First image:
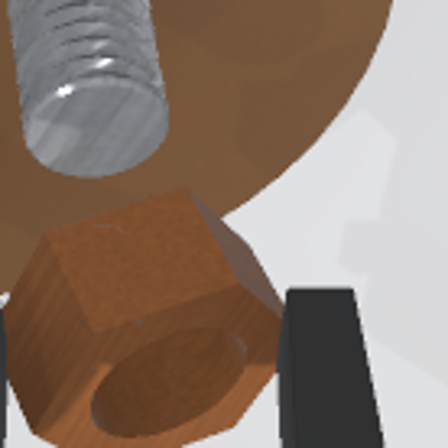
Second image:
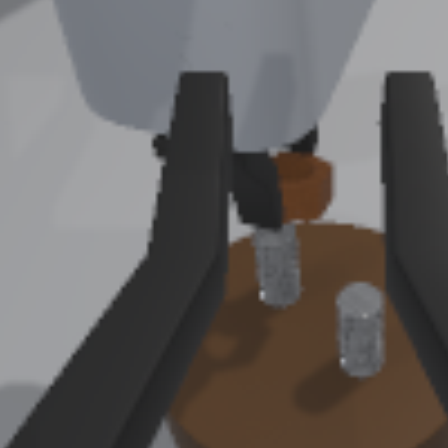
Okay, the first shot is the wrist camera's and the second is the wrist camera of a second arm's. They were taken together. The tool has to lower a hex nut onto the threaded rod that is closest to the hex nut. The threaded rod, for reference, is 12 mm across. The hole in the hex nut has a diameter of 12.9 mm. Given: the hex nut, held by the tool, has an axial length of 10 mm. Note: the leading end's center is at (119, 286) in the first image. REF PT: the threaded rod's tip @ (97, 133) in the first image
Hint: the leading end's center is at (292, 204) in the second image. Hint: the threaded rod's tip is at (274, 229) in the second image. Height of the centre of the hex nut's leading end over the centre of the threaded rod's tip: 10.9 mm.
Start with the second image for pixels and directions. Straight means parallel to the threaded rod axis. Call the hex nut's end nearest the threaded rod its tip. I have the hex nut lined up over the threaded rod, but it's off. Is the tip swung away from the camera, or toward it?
Toward the camera.

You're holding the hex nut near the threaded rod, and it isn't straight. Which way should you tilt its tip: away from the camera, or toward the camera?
away

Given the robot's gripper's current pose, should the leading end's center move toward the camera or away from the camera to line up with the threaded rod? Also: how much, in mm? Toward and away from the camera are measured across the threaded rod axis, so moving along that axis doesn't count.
away, 2.0 mm
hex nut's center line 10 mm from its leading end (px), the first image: (168, 382)
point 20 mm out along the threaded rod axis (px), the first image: (128, 343)
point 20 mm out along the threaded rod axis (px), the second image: (268, 175)
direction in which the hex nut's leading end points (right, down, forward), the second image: [0.02, 0.89, 0.45]
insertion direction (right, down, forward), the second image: [0.05, 0.74, 0.67]
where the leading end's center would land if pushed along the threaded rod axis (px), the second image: (294, 232)
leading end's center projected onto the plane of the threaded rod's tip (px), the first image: (103, 178)
